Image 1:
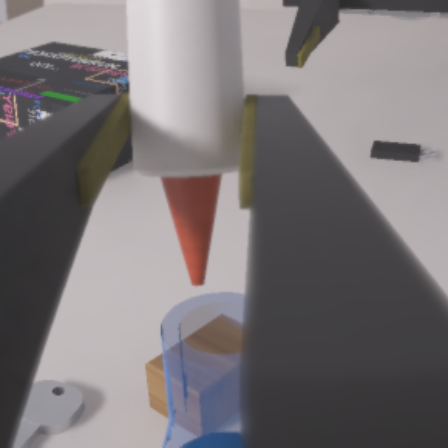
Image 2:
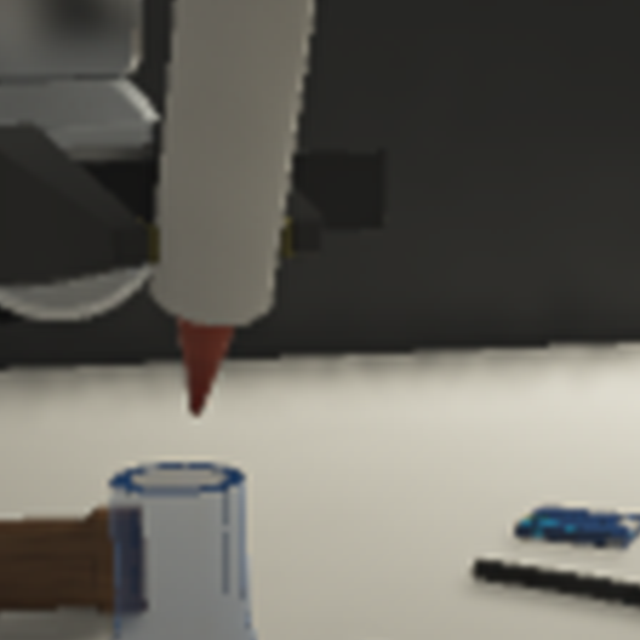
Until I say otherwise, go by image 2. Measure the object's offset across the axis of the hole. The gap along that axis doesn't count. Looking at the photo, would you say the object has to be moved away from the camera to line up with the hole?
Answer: No
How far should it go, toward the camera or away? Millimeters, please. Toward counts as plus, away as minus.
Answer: +2.6 mm
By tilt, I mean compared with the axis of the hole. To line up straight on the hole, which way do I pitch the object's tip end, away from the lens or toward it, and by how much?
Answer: Toward the lens, 18°
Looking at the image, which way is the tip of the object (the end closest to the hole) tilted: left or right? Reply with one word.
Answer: left
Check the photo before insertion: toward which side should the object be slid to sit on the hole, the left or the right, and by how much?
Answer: The left, 3.6 mm
